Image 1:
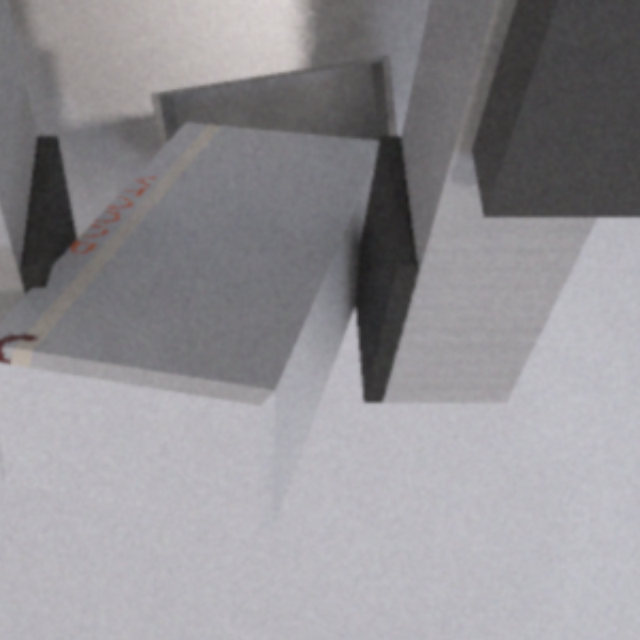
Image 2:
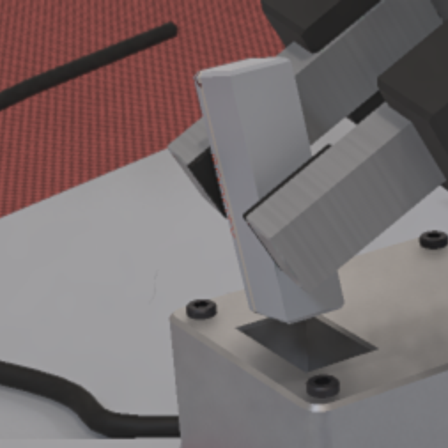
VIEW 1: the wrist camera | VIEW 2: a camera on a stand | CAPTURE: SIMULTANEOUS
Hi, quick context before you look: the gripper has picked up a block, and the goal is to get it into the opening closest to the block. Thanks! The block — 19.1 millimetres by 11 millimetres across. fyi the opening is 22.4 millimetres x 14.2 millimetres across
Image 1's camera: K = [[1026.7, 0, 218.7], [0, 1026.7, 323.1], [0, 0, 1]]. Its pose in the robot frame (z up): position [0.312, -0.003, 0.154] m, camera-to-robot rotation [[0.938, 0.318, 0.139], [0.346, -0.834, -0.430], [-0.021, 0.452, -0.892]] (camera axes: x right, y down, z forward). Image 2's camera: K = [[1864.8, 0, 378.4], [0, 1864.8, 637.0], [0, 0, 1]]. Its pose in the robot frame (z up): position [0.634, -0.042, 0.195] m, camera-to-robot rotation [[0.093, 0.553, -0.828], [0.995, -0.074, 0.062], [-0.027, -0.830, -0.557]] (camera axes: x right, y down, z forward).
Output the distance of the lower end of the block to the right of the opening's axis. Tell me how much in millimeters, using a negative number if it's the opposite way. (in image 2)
-1
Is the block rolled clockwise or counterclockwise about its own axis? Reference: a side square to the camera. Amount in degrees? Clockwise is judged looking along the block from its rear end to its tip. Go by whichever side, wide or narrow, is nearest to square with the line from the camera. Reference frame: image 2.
19.1 deg counterclockwise
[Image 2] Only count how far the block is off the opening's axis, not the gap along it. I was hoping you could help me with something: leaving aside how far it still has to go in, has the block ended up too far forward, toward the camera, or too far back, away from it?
forward
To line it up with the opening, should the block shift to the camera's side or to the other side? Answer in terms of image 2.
the other side
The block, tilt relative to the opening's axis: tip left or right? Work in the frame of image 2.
Right
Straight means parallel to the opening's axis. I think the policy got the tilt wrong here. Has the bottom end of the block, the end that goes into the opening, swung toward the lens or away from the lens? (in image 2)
toward
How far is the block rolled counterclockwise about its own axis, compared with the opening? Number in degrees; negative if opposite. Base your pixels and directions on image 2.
-9.6
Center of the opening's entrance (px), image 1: [279, 150]
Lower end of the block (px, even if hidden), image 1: [283, 183]
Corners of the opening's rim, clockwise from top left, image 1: [158, 99], [383, 62], [396, 199], [184, 231]
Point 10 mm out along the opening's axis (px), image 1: [283, 182]
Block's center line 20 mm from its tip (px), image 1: [225, 278]
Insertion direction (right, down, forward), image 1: [0.02, -0.45, 0.89]
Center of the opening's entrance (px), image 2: [306, 338]
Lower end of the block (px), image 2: [297, 311]
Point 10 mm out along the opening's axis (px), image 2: [303, 286]
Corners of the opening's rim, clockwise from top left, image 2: [239, 328], [305, 307], [374, 348], [307, 370]
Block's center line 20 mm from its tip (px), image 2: [271, 198]
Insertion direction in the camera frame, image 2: [0.03, 0.83, 0.56]
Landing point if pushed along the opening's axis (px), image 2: [298, 340]
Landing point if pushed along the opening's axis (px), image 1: [281, 164]
